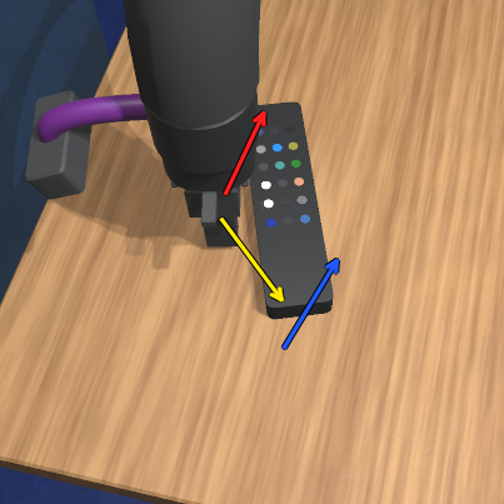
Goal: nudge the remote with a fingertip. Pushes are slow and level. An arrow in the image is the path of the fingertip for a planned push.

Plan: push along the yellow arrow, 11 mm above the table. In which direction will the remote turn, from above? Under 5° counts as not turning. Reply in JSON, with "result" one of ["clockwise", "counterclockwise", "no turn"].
{"result": "counterclockwise"}
